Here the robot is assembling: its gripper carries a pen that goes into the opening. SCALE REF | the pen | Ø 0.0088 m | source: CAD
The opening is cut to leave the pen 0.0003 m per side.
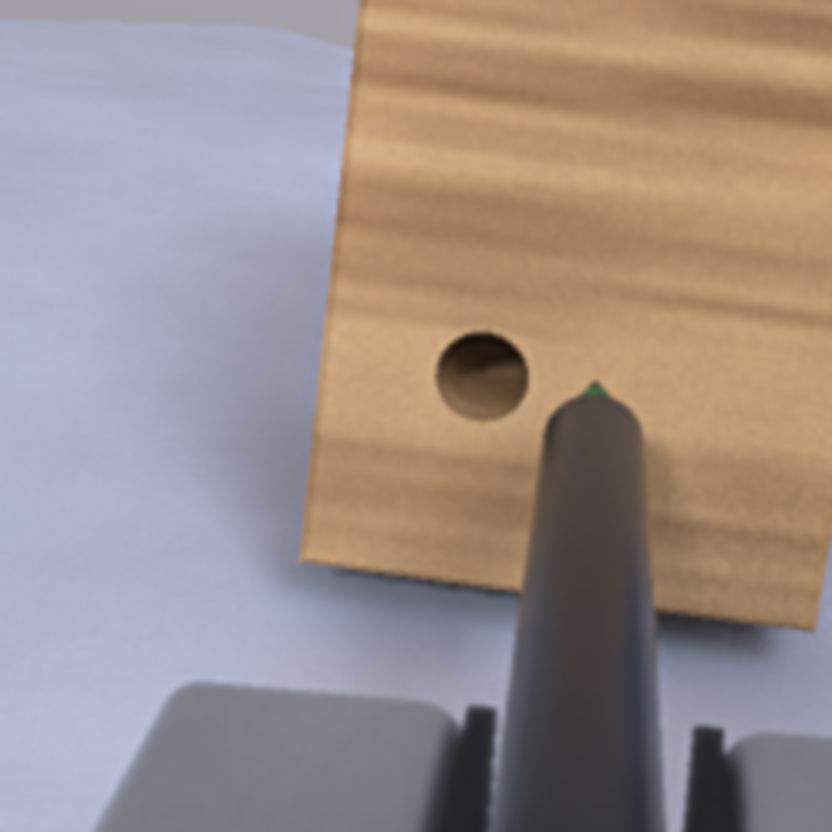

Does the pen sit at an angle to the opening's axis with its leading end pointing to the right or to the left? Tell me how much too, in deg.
left, 1°

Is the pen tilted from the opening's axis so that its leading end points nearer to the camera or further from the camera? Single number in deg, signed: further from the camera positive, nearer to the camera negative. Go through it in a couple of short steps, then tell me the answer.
If it were straight, the pen would be seen about 18° from end-on
It's seen about 15° from end-on
Its tail end leans 18 - 15 = 3° nearer to the camera, so its leading end points further from the camera
Final answer: +3

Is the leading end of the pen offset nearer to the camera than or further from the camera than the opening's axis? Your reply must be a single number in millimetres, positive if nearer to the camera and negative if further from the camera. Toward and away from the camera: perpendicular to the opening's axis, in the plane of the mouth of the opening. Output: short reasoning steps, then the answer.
Leading end at (595, 385), opening at (482, 377)
Gap along the axis ≈ 5.2 mm
Pushed straight in, it lands at (597, 369)
Its miss has a component of 30.6 px nearer to the camera
Scale that way ≈ 9.73 px/mm
Offset = 30.6 / 9.73 = 3.1 mm
Final answer: +3.1
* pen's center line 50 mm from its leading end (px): (587, 580)
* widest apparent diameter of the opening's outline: 94 px
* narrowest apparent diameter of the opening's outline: 90 px
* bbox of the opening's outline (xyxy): [435, 331, 529, 422]
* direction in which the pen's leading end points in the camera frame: [0.00, -0.16, 0.99]
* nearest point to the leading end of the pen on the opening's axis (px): (477, 393)
